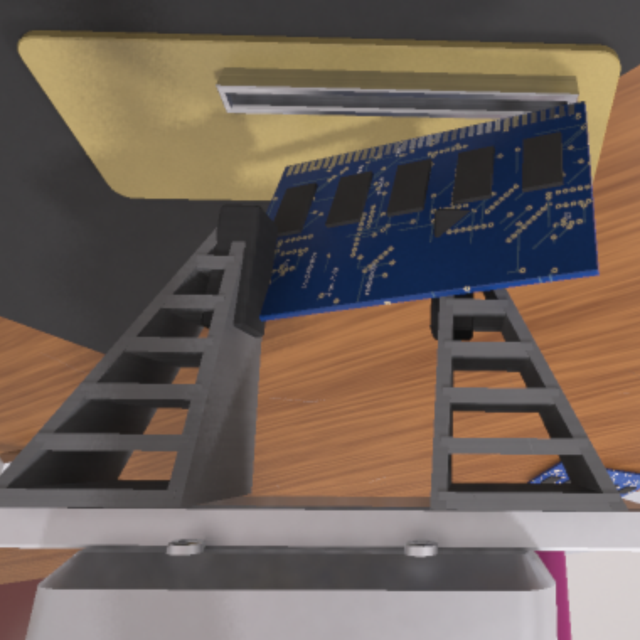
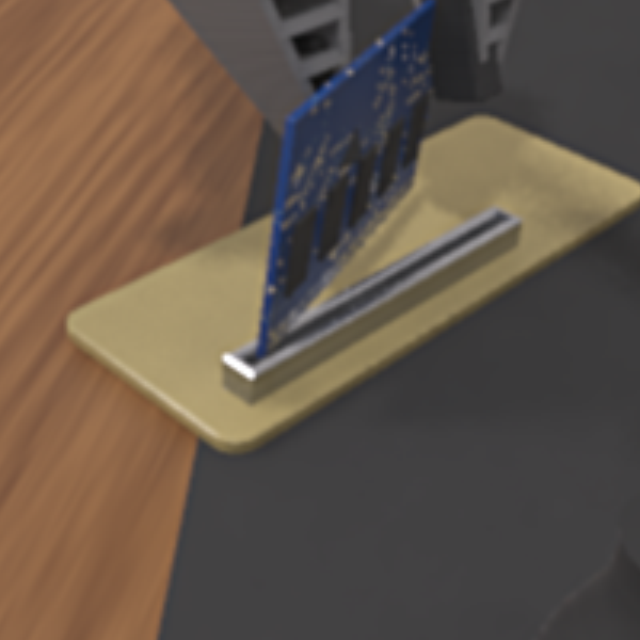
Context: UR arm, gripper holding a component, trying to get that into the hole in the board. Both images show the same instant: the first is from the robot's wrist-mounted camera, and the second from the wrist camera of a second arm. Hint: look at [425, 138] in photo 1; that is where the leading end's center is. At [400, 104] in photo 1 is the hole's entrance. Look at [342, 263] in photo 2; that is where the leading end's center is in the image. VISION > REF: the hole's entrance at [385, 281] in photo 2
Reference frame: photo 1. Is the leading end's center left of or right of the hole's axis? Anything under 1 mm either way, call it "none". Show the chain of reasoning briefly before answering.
Leading end at [425, 138], hole at [400, 104]
Gap along the axis ≈ 3.3 mm
Pushed straight in, it lands at [426, 128]
Its miss has a component of 28.8 px right
Scale that way ≈ 4.47 px/mm
Offset = 28.8 / 4.47 = 6.4 mm
Final answer: Right
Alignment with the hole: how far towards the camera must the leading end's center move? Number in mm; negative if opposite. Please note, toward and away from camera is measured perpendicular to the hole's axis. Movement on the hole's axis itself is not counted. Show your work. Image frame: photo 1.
Photo 1: leading end at [425, 138], hole at [400, 104]
Photo 2: leading end at [342, 263], hole at [385, 281]
Let g be the gap along the axis, d the offset away from photo 1's camera, and s the offset to the right in photo 1
s ≈ 6.4 mm
In photo 1 it looks 6.2 mm out along the axis: 0.62 g + 0.78 d - 0.03 s = 6.2
In photo 2 it looks -8.5 mm across the axis (right is positive): -0.69 d - 0.73 s = -8.5
Solving: g = 3.3 mm, d = 5.5 mm
Final answer: 5.5
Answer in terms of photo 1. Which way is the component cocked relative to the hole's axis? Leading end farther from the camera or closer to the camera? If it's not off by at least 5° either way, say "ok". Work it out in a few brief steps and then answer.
If it were straight, the component would be seen about 41° from end-on
It's seen about 40° from end-on
Its rear end leans 41 - 40 = 1° closer to the camera, so its leading end points farther from the camera
Final answer: ok
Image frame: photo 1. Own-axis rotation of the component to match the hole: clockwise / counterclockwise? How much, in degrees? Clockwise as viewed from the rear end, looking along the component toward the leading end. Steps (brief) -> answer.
Across its leading end, its midline runs from [293, 167] to [578, 104]
Matched to the hole, that would run from [272, 128] to [579, 148]
So it's rolled about 19° counterclockwise
Final answer: Clockwise, 19°
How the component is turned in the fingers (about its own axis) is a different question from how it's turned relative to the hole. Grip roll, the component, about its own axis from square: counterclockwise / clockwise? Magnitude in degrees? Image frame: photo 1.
Counterclockwise, 19°
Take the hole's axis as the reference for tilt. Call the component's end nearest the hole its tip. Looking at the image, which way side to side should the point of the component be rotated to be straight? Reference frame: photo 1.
Left
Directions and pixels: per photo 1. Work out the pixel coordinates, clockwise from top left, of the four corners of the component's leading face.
[291, 164], [577, 101], [579, 107], [294, 169]
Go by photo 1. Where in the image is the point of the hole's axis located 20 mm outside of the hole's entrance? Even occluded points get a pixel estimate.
[391, 167]
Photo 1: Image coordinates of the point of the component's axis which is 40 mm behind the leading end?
[397, 277]
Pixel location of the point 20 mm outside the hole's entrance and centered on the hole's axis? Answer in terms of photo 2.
[395, 192]
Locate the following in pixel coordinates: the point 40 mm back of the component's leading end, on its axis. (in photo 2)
[374, 71]
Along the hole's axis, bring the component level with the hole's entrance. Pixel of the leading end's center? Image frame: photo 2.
[341, 277]
